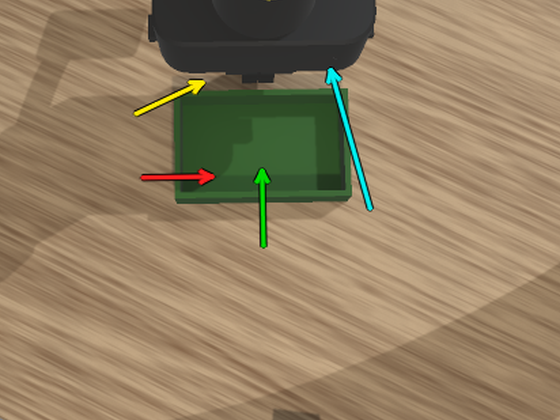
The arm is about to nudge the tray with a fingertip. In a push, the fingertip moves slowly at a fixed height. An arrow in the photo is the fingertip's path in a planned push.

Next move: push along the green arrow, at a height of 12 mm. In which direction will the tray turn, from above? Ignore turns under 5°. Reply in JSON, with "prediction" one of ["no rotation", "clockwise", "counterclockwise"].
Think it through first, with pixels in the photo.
The push goes from (263, 245) to (262, 170).
In the photo, it goes mostly up.
The center of mass is at (261, 148).
The push's line passes through the center of mass.
Pushing up, through the center of mass, slides it with almost no turn.
Answer: {"prediction": "no rotation"}
